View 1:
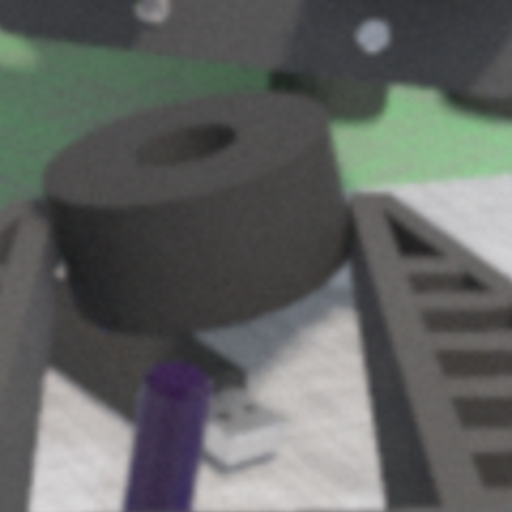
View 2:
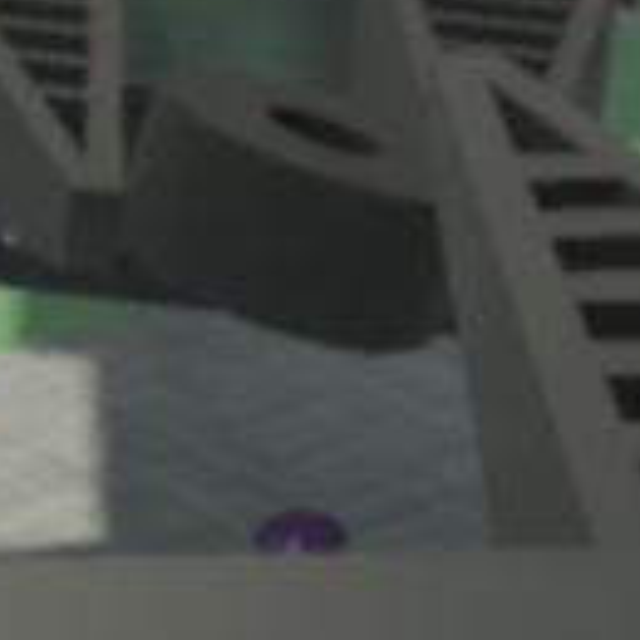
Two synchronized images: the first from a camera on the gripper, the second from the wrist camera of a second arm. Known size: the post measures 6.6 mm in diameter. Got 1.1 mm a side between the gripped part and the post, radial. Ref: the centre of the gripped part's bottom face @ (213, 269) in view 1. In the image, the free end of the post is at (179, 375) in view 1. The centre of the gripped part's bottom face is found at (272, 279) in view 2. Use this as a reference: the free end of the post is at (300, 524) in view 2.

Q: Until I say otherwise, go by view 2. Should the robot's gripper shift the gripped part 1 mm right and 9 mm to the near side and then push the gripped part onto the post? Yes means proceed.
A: No. Swing the gripped part's back end 21.1° left, pivoting on its bottom. Then make that move, and slide it straight on.
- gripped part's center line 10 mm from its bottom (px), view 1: (187, 158)
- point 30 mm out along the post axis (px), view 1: (233, 58)
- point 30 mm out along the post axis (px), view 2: (282, 91)
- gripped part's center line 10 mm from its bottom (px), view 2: (318, 146)
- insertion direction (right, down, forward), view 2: [0.04, 0.99, 0.11]
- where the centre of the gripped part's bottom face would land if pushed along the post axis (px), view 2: (280, 473)
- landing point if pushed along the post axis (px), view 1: (187, 423)
